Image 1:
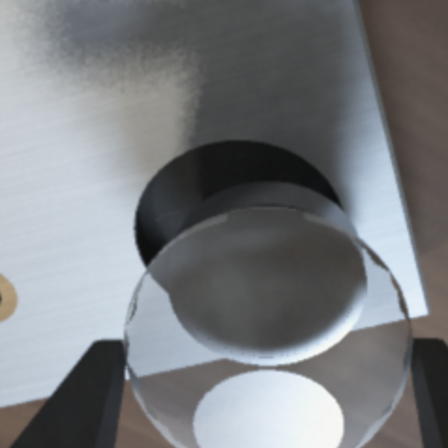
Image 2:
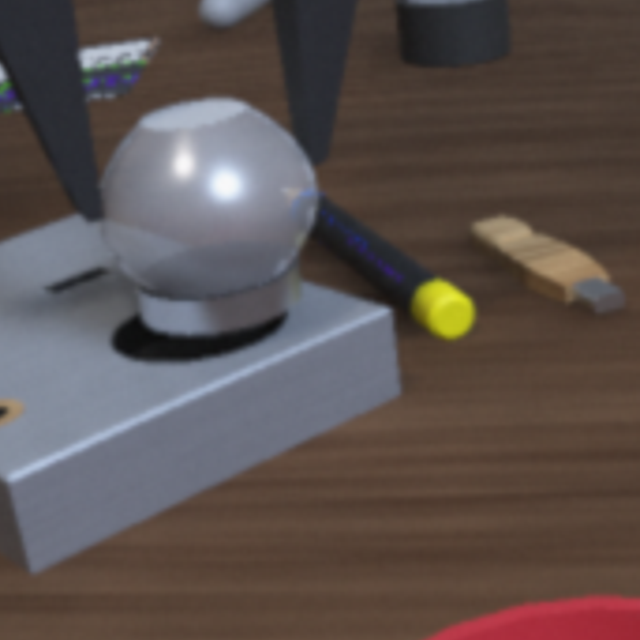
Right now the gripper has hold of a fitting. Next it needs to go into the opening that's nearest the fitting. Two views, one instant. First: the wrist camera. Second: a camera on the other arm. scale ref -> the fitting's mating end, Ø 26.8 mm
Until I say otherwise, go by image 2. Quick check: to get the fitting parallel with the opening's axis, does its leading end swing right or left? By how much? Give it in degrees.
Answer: 0 deg
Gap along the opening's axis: 0 mm
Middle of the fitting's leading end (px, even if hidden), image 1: (267, 249)
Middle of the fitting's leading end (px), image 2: (225, 323)
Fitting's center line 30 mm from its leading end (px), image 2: (198, 148)
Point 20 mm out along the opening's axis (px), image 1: (236, 321)
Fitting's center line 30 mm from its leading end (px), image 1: (268, 392)
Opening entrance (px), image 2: (198, 325)
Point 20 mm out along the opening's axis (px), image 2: (180, 211)
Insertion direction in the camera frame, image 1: [0.02, -0.56, 0.83]
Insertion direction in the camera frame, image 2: [0.09, 0.87, 0.49]
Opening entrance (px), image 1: (239, 234)
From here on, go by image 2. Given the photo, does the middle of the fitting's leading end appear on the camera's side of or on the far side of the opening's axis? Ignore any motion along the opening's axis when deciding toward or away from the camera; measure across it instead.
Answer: Camera's side
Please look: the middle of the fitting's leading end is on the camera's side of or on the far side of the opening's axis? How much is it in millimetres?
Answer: Camera's side, 1 mm
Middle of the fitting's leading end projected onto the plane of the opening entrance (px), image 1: (267, 248)
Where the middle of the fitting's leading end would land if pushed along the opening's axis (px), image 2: (225, 324)
